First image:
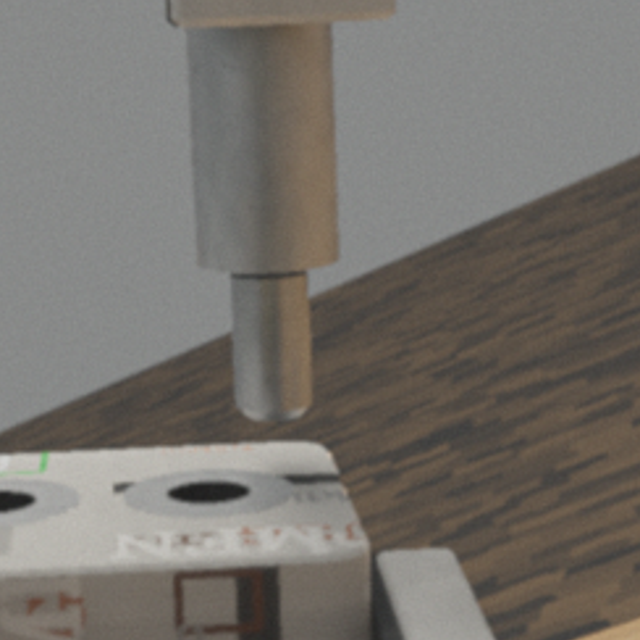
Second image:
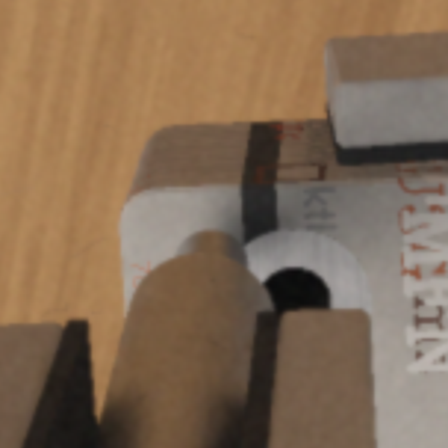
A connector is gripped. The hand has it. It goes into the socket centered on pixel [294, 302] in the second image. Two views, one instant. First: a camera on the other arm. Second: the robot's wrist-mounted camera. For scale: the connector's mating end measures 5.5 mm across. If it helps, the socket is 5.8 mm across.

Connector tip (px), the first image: x=274, y=414
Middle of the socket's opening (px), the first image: x=208, y=492
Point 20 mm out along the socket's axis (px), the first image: x=197, y=201
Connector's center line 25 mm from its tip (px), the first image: x=260, y=59
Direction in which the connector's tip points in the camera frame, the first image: [0.05, 0.98, 0.18]
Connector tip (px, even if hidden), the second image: x=211, y=260
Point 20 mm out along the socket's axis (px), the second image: x=285, y=420
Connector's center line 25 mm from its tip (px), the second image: x=184, y=416
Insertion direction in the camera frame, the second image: [-0.02, -0.23, 0.97]
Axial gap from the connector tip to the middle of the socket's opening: 0.4 cm
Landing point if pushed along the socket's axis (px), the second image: x=215, y=241
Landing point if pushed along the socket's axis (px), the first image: x=276, y=467
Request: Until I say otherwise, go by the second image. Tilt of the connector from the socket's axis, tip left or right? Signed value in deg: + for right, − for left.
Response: 0
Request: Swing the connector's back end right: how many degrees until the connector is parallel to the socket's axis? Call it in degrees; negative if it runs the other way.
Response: 0
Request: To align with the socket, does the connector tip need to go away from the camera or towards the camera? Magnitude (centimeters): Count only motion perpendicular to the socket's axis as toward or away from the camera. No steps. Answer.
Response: Away, 0.4 cm
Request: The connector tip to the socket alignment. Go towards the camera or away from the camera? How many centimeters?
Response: Away, 0.4 cm
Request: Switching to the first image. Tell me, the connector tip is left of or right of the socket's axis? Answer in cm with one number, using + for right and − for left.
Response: 0.5
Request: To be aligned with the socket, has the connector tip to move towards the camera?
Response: Yes
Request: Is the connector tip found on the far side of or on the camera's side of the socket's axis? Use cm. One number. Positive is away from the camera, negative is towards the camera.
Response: 0.6
